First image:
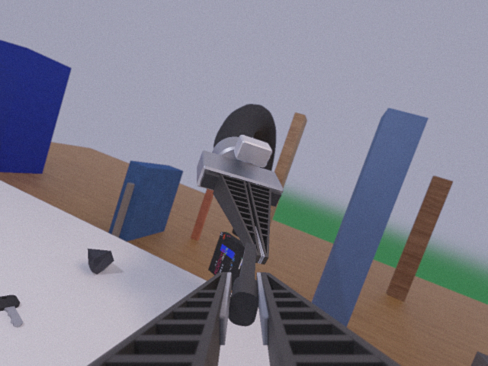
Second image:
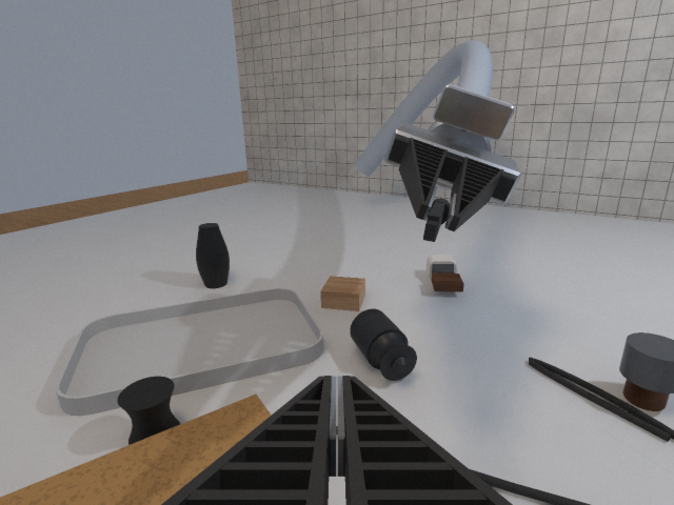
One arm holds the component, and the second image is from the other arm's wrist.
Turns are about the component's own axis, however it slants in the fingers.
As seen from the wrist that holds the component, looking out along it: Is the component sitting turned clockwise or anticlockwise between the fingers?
clockwise
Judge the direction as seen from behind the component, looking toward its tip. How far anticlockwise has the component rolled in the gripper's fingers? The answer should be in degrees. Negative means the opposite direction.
-12
